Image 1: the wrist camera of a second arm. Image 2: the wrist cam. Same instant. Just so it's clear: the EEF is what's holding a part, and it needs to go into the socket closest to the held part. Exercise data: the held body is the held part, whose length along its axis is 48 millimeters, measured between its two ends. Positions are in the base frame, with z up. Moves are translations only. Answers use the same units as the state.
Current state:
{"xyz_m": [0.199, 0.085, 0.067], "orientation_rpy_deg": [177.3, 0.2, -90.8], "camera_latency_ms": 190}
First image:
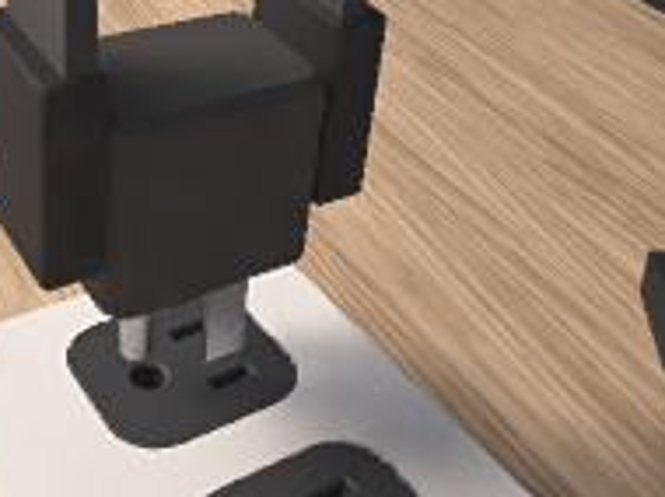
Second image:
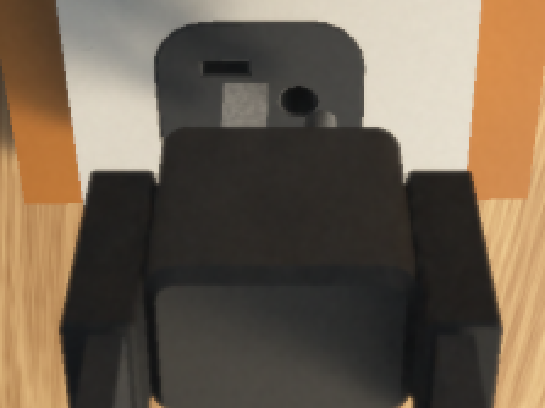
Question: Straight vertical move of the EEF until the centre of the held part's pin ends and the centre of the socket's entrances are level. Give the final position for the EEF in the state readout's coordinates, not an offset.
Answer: [0.199, 0.085, 0.059]
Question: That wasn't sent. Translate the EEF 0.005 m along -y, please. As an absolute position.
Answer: [0.199, 0.080, 0.067]
